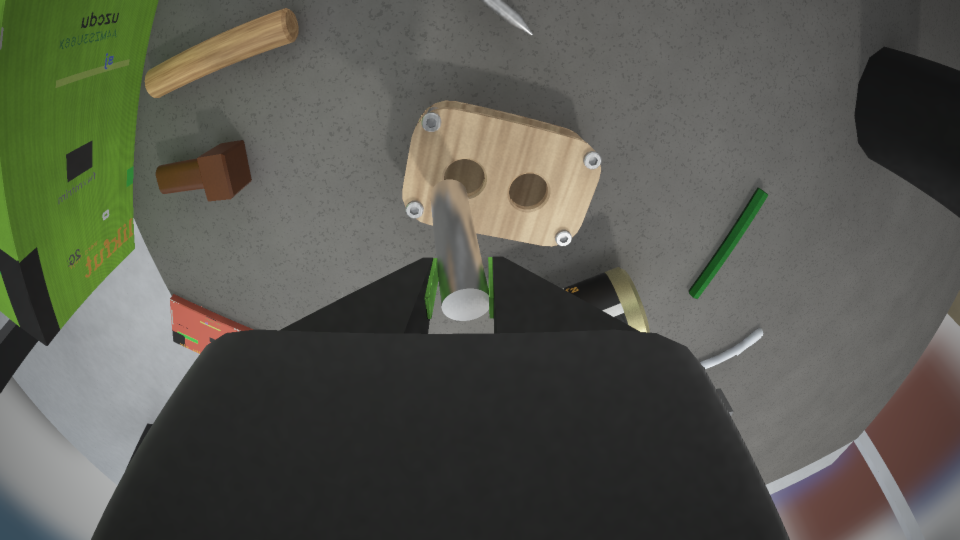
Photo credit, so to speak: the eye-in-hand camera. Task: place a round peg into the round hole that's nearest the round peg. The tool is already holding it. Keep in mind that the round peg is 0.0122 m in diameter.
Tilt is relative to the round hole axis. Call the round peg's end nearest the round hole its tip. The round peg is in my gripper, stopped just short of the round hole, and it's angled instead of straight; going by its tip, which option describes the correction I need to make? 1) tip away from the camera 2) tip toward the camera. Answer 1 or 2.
1
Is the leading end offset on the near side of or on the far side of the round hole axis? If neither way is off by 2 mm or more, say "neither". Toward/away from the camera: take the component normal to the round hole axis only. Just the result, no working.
far side
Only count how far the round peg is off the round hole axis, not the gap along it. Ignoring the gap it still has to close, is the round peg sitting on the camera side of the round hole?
No
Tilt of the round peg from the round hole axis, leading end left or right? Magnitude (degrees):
left, 6 deg
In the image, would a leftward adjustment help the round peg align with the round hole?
No
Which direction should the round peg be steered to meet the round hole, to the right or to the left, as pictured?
It should be steered to the right.
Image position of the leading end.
(448, 195)
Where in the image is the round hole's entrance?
(464, 179)
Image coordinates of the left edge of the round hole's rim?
(444, 179)
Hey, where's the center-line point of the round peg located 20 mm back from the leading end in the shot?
(454, 233)
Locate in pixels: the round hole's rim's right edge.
(484, 179)
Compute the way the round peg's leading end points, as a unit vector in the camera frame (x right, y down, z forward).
[-0.17, -0.71, 0.69]
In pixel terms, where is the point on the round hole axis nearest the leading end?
(464, 186)
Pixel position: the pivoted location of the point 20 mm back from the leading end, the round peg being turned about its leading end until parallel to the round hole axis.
(447, 222)
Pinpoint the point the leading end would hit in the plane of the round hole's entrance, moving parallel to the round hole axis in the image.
(449, 186)
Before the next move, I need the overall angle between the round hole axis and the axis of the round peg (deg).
13 deg
